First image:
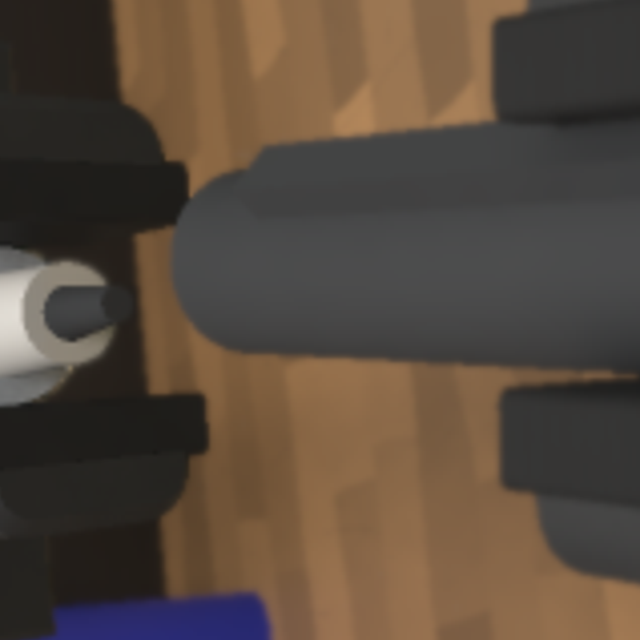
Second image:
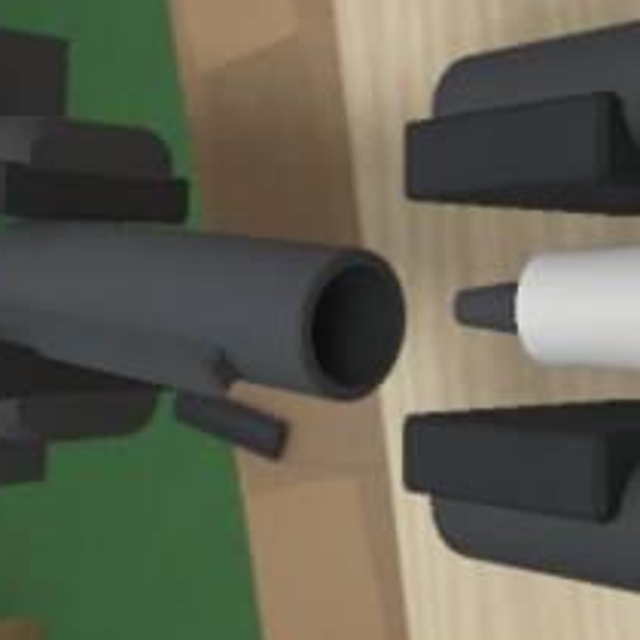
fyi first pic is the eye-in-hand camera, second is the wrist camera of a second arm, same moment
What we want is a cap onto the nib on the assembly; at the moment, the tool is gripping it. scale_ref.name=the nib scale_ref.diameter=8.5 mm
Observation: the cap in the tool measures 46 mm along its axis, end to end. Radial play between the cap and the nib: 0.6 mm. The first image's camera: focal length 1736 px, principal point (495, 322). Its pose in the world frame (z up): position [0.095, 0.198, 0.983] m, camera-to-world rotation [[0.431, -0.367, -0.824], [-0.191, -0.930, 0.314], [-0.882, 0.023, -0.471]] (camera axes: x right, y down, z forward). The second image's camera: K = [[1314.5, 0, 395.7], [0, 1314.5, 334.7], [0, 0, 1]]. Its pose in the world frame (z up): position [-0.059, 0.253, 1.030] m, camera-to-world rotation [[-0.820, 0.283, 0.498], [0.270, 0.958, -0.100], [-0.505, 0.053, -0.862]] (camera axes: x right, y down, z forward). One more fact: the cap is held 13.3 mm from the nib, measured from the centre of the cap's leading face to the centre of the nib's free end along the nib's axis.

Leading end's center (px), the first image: (248, 261)
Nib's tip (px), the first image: (117, 303)
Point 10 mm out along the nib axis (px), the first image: (188, 289)
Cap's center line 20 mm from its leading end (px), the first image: (438, 258)
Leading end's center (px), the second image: (356, 326)
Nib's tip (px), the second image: (464, 307)
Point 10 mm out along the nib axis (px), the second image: (361, 307)
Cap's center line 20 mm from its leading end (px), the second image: (196, 300)
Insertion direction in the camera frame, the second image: [0.74, 0.02, -0.68]
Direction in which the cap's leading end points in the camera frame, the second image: [0.73, 0.12, -0.68]
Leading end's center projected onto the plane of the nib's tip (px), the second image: (489, 328)
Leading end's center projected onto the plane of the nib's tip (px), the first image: (150, 282)
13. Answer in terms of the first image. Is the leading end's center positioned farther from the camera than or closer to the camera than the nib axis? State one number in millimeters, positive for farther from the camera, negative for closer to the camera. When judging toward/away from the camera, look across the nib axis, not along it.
3.0
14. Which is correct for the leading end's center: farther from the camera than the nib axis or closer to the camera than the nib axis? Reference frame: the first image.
Farther
